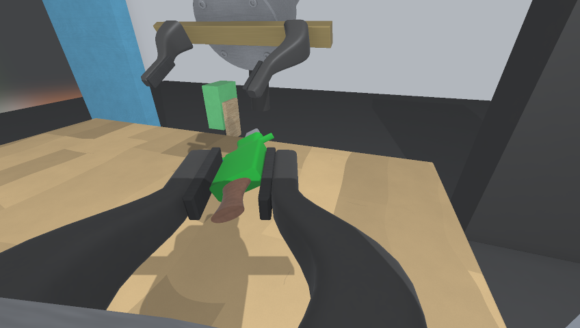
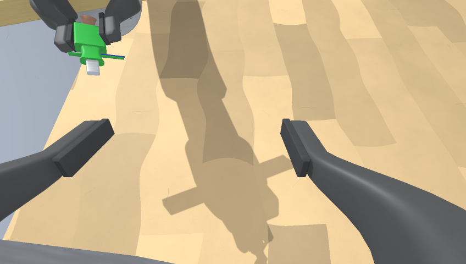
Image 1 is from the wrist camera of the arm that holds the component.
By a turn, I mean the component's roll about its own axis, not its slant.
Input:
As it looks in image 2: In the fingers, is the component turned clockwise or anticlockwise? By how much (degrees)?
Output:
Clockwise, 26.3°

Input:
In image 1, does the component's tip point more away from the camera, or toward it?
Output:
Away

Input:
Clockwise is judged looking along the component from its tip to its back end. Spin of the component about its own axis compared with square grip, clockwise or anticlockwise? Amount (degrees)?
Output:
Clockwise, 26.3°
